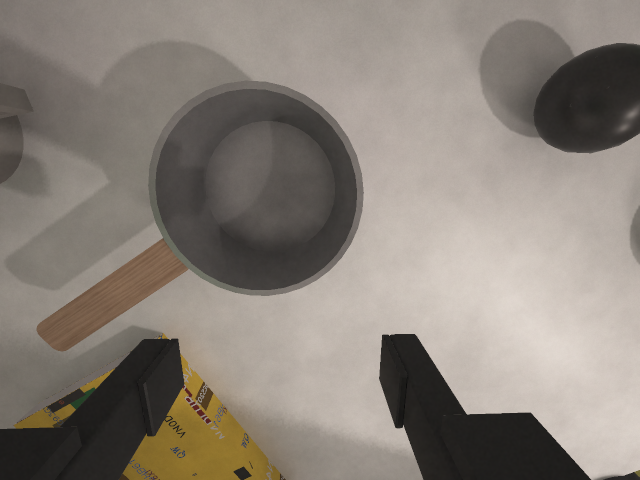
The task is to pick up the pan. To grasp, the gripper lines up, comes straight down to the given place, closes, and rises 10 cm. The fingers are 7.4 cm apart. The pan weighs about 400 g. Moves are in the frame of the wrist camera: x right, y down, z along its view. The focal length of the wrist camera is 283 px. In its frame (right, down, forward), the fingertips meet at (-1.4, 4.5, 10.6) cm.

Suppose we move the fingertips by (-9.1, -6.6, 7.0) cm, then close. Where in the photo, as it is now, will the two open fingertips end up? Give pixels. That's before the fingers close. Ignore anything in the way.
(90, 205) and (212, 205)

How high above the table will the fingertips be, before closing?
2.7 cm

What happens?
It's held firmly, and lifts cleanly.

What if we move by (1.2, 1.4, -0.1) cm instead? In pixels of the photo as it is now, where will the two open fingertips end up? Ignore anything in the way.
(213, 401) and (413, 395)

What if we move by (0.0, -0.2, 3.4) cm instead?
(216, 327) and (365, 324)

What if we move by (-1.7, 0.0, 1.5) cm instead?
(158, 346) and (333, 342)

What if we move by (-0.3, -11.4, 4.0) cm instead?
(214, 104) and (358, 106)

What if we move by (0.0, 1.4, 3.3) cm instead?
(215, 360) and (366, 356)

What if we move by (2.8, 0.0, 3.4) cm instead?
(273, 331) and (421, 328)

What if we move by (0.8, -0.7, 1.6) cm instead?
(219, 327) and (390, 324)

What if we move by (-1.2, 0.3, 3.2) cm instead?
(190, 339) and (342, 336)
